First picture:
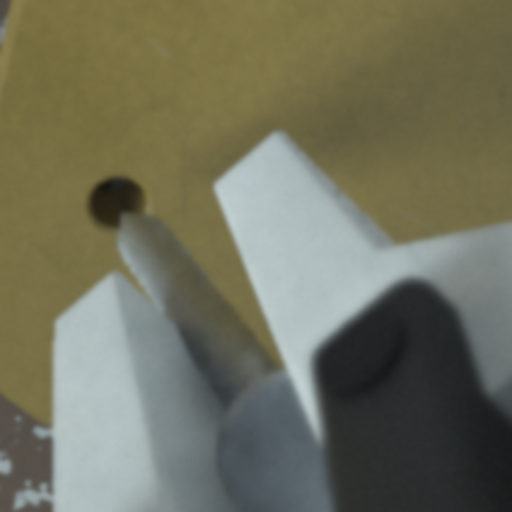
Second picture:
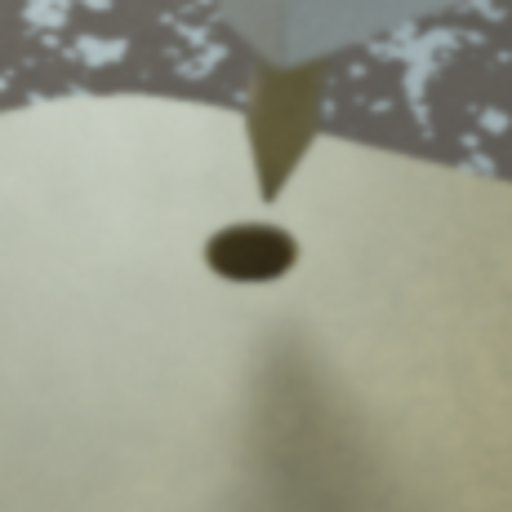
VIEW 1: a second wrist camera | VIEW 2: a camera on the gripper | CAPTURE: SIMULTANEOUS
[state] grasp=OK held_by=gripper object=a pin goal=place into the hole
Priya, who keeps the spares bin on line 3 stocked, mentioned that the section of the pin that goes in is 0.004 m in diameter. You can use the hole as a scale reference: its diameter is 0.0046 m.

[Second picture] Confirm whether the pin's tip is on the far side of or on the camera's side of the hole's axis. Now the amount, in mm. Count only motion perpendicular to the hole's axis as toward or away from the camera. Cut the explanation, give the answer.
0.3 mm to the camera's side
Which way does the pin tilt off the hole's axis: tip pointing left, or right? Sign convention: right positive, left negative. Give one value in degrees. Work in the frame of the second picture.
-7
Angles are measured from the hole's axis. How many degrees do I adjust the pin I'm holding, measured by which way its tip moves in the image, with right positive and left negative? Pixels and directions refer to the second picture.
7°
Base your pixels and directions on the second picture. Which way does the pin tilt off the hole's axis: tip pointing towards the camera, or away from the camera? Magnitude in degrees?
8° away
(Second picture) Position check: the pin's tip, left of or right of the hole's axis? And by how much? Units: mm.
1.0 mm right
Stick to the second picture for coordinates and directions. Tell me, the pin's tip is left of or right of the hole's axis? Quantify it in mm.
1.0 mm right
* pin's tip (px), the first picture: [125, 215]
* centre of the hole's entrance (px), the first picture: [119, 204]
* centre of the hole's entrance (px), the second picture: [251, 252]
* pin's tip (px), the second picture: [268, 200]
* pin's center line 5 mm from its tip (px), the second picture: [279, 135]
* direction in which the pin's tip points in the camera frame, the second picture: [-0.13, 0.73, 0.67]
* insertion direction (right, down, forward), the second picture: [0.00, 0.82, 0.58]
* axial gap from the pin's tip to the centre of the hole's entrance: 3.8 mm
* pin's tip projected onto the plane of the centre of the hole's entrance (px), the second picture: [269, 255]
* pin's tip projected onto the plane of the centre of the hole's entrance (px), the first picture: [120, 193]
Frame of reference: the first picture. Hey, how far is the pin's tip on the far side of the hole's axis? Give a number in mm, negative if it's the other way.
-0.9
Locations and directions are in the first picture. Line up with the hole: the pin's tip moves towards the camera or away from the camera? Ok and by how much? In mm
0.9 mm away
